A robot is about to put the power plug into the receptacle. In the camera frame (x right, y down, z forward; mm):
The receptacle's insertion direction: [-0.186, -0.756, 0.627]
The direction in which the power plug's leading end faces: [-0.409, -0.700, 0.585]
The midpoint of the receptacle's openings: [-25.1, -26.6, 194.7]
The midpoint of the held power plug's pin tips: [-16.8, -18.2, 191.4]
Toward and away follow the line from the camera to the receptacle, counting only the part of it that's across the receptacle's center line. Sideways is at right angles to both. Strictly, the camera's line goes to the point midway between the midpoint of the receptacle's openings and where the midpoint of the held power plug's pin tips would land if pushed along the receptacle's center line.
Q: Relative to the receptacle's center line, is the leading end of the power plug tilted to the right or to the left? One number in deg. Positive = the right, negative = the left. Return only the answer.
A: -13
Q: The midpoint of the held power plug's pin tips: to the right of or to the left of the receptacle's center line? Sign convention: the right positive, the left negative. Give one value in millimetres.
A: 6.4
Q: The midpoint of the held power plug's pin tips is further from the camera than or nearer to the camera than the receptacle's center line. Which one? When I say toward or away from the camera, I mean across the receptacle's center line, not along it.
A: Further
